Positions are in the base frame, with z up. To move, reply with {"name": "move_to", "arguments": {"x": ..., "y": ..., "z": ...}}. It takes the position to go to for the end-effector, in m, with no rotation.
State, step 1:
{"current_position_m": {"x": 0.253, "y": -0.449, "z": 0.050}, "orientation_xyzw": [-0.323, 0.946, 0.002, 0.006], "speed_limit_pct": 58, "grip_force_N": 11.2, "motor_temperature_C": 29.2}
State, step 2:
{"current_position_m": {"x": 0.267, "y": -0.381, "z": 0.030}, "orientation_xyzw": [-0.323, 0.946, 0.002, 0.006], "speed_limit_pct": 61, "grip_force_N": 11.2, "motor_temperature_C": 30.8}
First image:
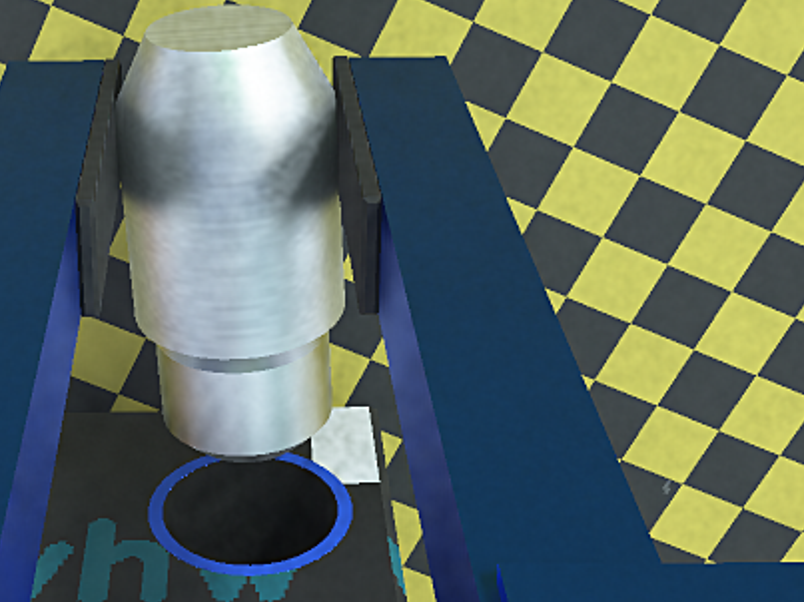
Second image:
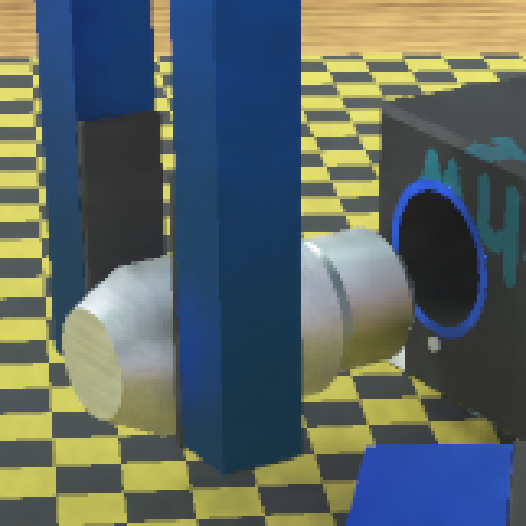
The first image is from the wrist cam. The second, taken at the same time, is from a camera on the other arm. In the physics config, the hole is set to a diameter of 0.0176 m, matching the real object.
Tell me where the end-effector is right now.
{"x": 0.267, "y": -0.381, "z": 0.030}
